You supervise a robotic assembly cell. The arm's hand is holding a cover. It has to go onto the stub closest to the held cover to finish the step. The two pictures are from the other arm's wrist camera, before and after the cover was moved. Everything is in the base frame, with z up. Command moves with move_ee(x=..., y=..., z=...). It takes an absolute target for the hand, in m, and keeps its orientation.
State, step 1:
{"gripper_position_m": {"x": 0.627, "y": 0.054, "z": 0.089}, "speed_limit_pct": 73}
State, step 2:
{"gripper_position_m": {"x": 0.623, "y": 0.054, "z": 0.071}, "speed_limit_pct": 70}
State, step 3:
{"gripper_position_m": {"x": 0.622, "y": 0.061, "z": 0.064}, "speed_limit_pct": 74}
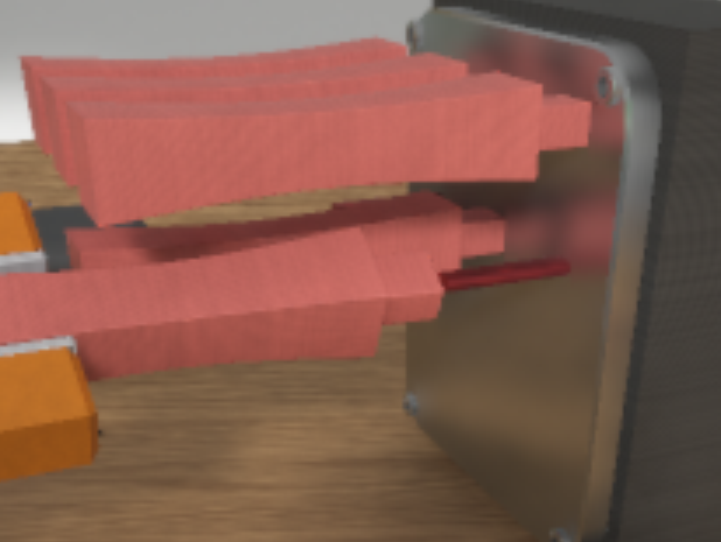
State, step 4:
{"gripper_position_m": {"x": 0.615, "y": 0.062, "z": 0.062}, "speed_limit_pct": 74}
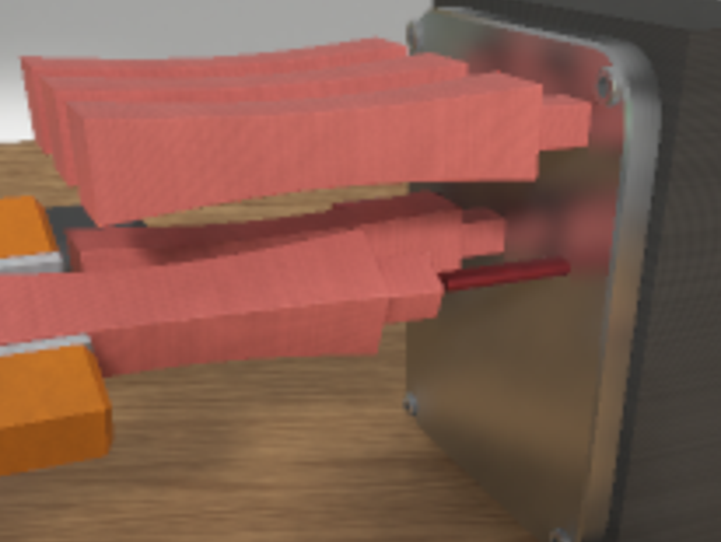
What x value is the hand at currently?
0.615 m
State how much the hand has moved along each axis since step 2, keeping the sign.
{"x": -0.008, "y": 0.008, "z": -0.009}
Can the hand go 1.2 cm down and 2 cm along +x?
move_ee(x=0.635, y=0.062, z=0.050)
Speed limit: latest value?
74%
